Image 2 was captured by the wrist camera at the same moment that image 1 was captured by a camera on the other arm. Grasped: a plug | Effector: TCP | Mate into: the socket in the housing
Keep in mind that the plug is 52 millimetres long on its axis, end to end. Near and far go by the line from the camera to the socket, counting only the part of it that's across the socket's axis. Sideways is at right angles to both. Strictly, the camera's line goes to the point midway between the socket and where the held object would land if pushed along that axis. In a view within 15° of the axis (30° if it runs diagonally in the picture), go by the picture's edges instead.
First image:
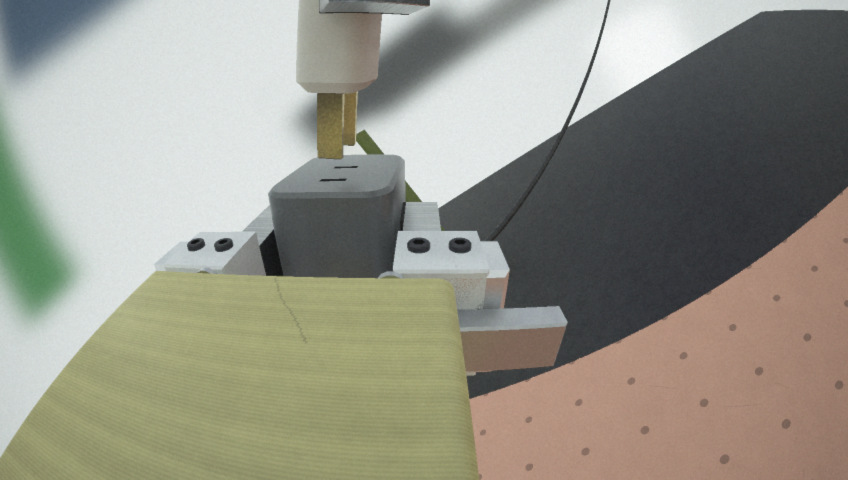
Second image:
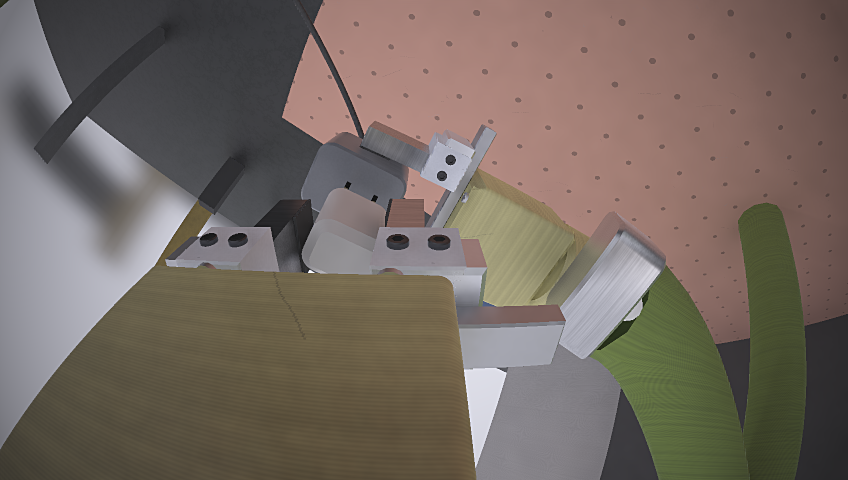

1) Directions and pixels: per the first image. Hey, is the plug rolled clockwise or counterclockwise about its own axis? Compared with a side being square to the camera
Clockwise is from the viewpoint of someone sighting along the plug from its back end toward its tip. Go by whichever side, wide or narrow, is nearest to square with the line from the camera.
Clockwise
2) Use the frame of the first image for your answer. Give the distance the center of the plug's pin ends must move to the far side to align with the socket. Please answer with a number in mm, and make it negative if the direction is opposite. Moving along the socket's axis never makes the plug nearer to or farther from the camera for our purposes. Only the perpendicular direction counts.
0
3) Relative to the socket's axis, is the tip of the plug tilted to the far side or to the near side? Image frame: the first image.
Far side
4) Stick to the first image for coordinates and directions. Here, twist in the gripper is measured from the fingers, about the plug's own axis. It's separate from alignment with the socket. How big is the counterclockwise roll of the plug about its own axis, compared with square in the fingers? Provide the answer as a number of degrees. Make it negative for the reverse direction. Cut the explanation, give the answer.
-29.4
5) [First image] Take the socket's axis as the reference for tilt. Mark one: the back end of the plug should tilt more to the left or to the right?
left
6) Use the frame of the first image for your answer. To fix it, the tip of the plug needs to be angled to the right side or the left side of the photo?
It needs to be angled to the right side.
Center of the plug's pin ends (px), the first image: (337, 151)
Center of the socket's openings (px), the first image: (339, 173)
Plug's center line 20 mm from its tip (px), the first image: (339, 75)
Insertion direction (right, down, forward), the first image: [0.00, 0.90, 0.45]
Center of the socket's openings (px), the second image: (359, 195)
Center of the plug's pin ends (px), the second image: (356, 200)
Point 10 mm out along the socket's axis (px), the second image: (355, 204)
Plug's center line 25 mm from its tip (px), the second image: (351, 223)
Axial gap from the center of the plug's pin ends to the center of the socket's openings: 6 mm
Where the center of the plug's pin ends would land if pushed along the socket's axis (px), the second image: (359, 195)
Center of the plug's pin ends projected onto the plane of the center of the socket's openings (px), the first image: (339, 173)
